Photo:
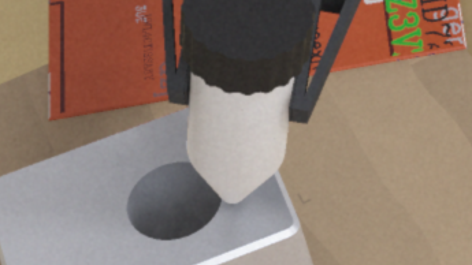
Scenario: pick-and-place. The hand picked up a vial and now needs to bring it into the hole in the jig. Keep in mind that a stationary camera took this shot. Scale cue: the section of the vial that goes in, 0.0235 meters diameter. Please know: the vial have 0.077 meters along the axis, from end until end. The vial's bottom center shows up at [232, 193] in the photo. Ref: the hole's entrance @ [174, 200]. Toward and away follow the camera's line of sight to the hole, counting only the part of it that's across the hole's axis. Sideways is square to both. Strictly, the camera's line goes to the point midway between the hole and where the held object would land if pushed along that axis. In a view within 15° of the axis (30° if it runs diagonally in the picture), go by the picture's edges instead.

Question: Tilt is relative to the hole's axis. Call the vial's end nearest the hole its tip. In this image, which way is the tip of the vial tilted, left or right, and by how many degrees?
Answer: Left, 13 degrees
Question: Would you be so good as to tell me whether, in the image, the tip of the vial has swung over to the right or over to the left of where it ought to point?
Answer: It has swung 13° over to the left.
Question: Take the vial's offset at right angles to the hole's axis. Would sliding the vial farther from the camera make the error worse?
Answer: No
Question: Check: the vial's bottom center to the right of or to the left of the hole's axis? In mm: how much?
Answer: 14 mm right
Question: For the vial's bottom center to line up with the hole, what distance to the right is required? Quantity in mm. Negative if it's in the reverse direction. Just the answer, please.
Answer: -14
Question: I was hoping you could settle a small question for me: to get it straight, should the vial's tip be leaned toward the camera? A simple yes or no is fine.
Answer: Yes
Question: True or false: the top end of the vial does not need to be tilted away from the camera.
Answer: False
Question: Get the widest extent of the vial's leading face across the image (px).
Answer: 24
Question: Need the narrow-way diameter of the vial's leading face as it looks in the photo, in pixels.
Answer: 20
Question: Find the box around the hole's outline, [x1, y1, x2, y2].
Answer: [127, 161, 221, 240]
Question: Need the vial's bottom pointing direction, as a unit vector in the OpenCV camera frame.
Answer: [-0.21, 0.60, 0.77]
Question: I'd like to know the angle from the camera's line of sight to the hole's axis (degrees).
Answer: 38
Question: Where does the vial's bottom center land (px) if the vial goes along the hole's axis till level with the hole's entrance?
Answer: [234, 199]
